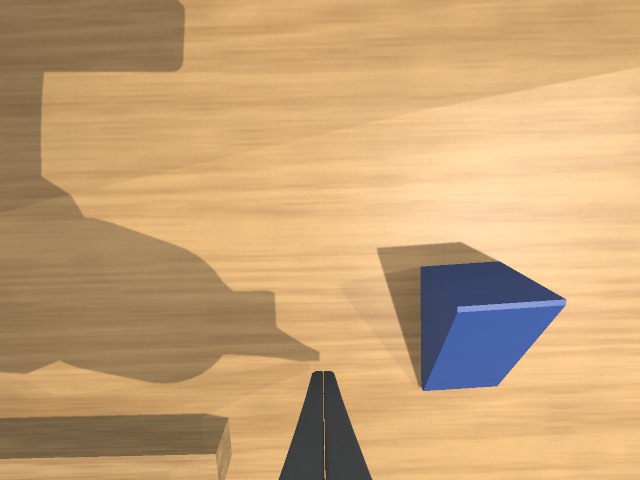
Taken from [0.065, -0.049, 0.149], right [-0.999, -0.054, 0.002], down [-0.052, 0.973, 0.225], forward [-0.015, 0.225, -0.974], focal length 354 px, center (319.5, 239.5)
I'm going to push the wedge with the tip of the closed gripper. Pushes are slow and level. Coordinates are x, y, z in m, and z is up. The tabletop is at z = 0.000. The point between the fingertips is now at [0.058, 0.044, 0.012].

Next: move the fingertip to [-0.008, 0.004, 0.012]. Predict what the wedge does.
It slides, and turns clockwise by about 30° (seen from above).
